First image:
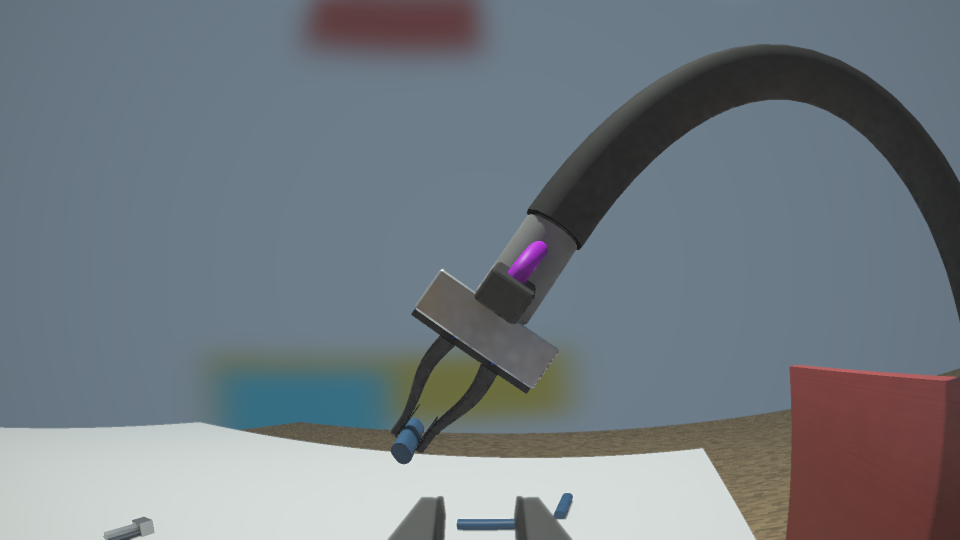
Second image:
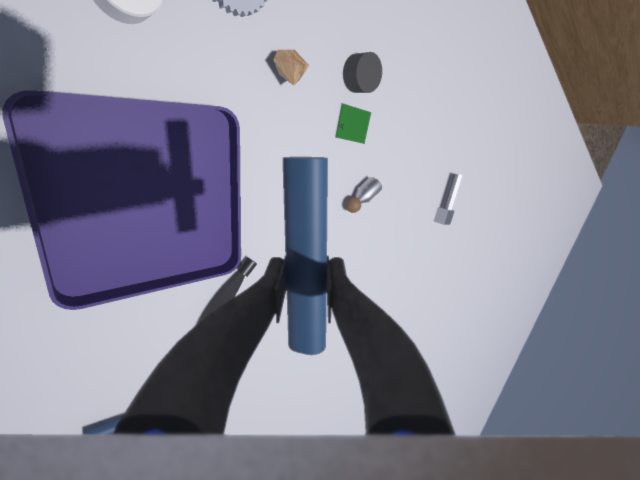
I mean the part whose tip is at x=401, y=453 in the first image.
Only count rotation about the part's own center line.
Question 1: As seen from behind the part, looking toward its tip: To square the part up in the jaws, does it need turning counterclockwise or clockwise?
clockwise
